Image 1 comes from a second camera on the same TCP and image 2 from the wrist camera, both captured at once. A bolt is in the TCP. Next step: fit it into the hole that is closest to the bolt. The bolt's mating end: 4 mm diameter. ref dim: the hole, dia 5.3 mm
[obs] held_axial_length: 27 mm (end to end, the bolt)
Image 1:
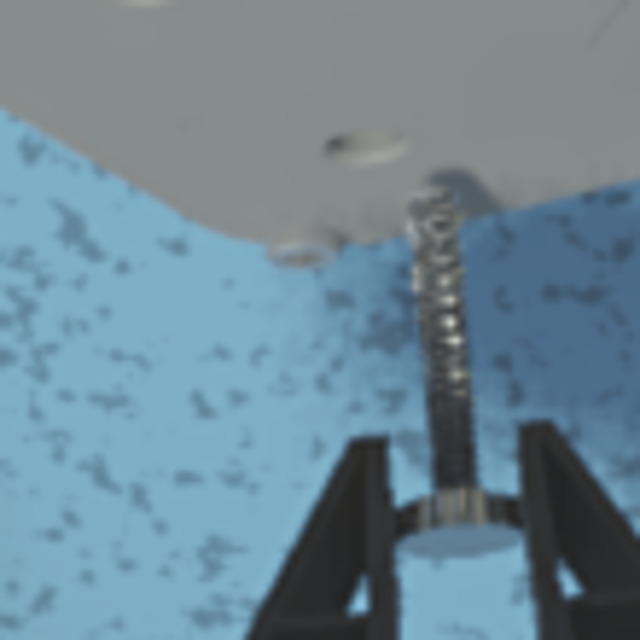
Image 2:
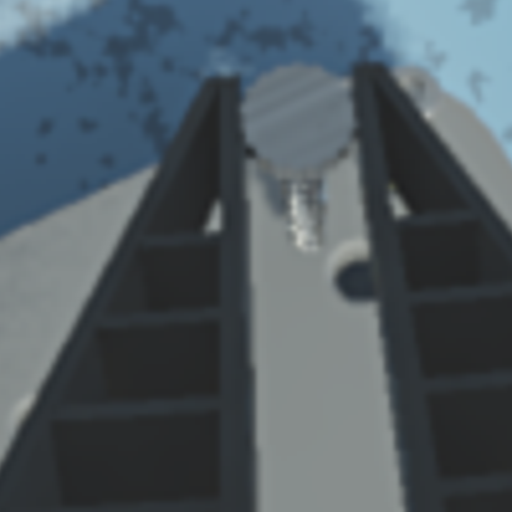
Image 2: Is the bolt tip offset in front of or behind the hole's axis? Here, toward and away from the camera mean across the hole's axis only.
Behind
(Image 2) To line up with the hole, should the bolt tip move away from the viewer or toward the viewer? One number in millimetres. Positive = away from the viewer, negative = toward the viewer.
-3.4
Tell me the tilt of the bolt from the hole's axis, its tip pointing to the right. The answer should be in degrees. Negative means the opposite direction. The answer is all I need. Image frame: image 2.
-1
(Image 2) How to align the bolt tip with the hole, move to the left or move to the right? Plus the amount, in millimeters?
Right, 4.5 mm
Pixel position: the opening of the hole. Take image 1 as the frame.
(367, 147)
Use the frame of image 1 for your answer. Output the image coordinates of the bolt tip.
(432, 197)
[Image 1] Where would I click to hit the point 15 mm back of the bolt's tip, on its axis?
(447, 382)
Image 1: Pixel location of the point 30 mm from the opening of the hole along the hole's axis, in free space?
(403, 531)
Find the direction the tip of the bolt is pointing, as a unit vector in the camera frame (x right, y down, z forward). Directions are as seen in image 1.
[-0.08, -0.91, 0.40]
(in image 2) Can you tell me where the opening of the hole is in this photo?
(360, 271)
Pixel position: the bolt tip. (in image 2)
(307, 231)
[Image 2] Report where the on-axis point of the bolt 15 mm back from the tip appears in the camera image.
(302, 172)
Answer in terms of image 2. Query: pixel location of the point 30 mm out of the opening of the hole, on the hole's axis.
(349, 142)
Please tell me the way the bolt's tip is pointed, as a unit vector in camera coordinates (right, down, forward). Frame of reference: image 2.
[0.03, 0.51, 0.86]
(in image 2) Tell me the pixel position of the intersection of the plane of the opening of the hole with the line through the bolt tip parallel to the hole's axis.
(309, 243)
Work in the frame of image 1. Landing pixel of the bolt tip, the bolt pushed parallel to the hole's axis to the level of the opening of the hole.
(428, 158)
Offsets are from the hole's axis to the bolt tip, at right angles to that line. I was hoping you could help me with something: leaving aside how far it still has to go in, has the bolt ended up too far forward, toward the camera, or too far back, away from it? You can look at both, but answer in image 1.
back
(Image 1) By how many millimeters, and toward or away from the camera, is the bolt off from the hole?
3.3 mm away from the camera.
